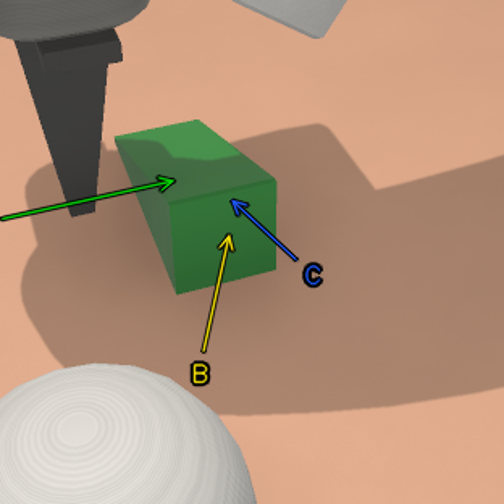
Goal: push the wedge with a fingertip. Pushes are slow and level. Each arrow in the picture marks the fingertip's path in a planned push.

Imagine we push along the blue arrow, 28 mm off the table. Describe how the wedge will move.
It slides along with almost no turn.
